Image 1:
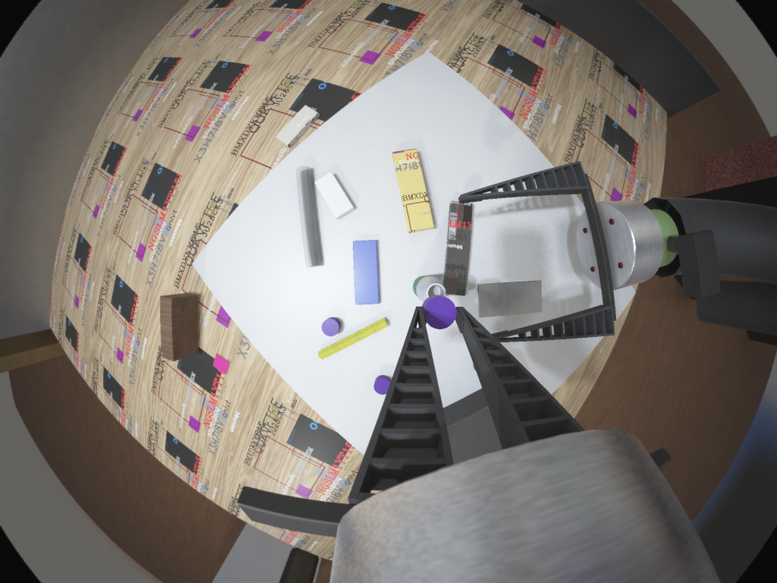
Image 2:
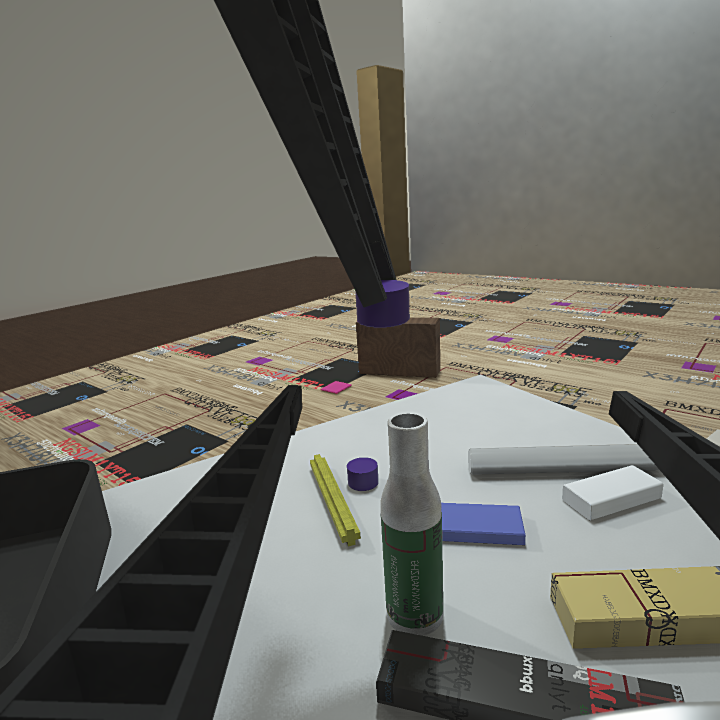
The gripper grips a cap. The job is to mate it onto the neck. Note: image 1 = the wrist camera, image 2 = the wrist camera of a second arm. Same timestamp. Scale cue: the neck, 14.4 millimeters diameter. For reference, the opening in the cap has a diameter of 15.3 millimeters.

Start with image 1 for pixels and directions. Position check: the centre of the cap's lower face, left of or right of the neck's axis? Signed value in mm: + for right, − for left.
-5.0

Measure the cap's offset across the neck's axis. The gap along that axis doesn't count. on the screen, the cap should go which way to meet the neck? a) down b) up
b

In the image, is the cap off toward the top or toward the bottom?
Bottom

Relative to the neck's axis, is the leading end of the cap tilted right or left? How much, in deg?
Left, 2°

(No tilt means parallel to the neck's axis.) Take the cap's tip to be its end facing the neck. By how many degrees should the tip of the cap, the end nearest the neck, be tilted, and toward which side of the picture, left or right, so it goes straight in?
2° to the right
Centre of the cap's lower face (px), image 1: (436, 310)
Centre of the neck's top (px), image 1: (436, 293)
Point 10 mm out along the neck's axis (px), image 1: (438, 294)
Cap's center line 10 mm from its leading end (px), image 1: (439, 312)
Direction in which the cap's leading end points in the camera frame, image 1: [-0.02, -0.05, 1.00]
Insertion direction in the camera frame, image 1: [0.02, -0.06, 1.00]
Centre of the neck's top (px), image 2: (407, 420)
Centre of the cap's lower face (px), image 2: (383, 319)
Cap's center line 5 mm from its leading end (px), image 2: (382, 305)
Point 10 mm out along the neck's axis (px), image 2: (406, 394)
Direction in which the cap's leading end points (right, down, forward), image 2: [0.06, 0.93, 0.36]
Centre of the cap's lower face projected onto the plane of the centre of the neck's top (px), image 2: (388, 414)
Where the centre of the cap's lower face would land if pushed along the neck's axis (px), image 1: (429, 303)

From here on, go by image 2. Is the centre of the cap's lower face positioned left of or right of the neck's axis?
Left

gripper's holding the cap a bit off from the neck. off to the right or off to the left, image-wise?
to the left
